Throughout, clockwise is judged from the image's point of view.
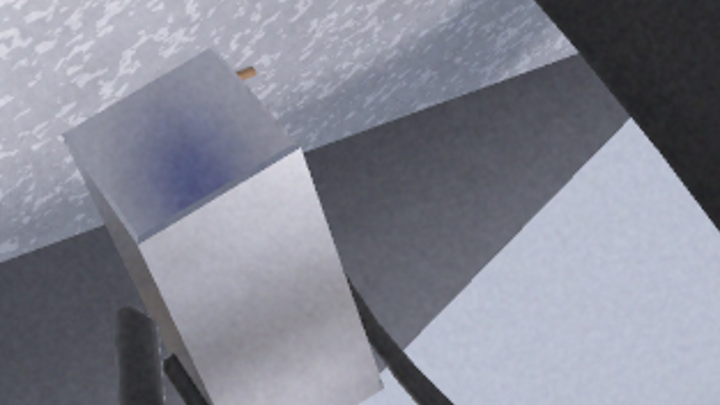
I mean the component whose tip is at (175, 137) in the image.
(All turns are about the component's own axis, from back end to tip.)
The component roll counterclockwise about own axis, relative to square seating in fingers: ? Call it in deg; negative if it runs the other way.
-5.3
